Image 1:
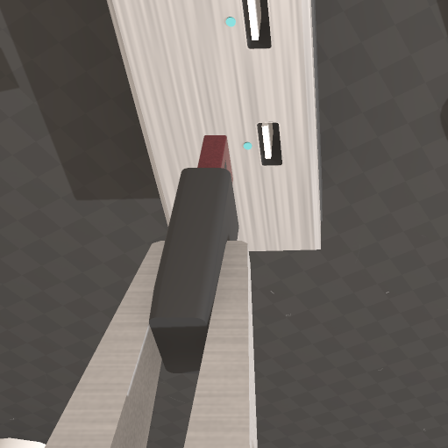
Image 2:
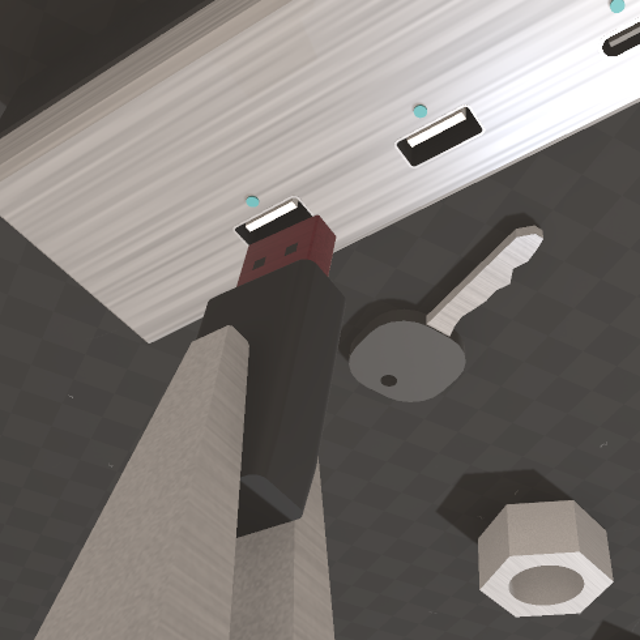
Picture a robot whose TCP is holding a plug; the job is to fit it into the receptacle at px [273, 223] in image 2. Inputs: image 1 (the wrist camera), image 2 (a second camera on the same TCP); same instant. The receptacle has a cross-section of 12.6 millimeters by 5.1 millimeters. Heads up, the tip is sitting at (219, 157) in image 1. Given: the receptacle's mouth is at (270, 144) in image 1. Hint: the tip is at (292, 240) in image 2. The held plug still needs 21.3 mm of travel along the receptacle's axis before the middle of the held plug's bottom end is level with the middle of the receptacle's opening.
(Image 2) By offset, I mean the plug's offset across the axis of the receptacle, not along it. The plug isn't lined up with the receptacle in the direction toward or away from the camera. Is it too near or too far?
Too near
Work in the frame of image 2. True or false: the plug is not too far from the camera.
True
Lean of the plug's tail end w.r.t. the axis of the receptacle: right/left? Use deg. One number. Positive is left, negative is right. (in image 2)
3.1
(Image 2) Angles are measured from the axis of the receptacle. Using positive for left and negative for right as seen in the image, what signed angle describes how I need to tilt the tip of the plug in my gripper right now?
3.1°
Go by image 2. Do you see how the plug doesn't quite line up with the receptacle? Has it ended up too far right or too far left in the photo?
It's ended up too far right.
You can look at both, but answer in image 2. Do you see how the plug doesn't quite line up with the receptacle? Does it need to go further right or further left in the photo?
It needs to go further left.
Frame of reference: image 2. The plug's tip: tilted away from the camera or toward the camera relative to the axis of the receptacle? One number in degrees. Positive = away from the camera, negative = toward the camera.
-1.3
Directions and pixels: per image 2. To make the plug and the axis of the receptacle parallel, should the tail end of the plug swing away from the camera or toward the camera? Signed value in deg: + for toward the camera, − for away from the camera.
1.3
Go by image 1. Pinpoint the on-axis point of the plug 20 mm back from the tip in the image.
(206, 230)
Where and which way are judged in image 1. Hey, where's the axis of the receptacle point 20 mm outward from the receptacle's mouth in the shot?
(265, 199)
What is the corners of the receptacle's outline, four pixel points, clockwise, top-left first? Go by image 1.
(256, 123), (278, 122), (282, 165), (261, 165)
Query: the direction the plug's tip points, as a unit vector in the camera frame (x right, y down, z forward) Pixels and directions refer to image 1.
[0.01, -0.74, 0.67]
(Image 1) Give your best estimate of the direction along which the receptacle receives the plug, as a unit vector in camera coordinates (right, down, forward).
[-0.02, -0.71, 0.71]
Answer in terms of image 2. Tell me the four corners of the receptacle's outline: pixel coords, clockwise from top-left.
(233, 228), (295, 196), (314, 218), (253, 249)
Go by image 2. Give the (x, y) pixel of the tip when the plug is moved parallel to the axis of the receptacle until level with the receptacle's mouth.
(306, 152)
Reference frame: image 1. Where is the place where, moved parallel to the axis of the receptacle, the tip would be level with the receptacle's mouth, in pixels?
(229, 99)
